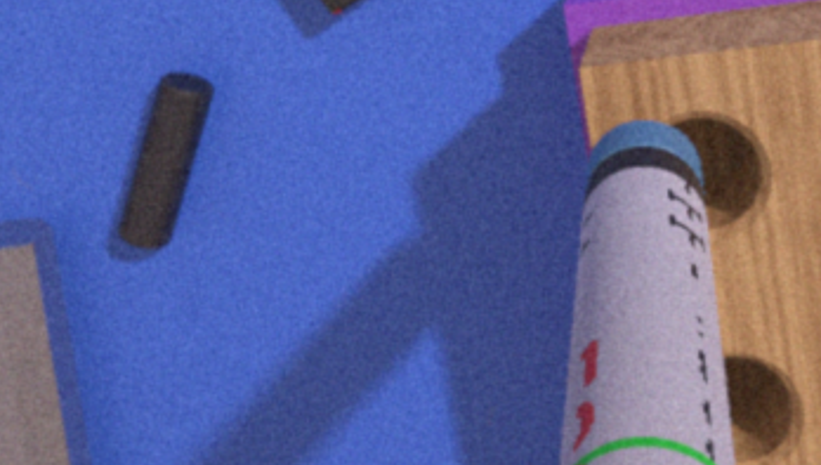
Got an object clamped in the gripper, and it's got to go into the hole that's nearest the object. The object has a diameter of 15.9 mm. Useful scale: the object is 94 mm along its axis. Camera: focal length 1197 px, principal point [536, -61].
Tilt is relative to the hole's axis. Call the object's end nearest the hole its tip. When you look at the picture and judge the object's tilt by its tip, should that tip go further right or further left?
The tip should go further right.
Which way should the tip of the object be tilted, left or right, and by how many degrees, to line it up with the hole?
Right, 2 degrees
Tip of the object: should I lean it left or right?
Right.
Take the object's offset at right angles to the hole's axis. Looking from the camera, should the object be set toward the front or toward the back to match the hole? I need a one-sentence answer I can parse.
It should be set toward the back.
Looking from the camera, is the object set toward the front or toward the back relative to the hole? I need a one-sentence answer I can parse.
It is set toward the front.
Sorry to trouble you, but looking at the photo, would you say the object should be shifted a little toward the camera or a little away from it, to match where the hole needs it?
away
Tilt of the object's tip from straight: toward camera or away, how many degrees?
Toward, 6°
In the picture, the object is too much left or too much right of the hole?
Too much left
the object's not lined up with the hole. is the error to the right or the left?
to the left
